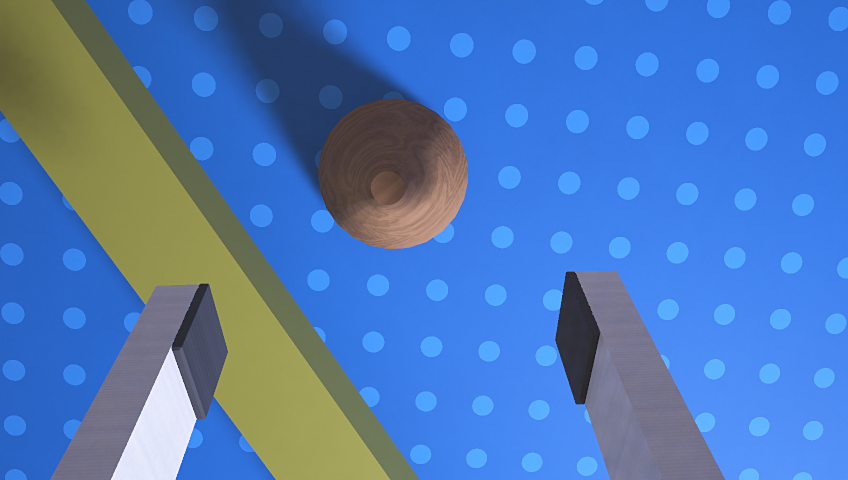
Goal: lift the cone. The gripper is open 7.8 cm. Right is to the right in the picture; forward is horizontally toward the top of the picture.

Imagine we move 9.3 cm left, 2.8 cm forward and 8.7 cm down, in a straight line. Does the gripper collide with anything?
Yes.

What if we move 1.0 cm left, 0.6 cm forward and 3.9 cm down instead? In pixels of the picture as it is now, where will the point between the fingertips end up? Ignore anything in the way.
(360, 256)

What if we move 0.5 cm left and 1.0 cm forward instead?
(368, 268)

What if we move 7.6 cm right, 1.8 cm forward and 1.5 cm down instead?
(691, 223)
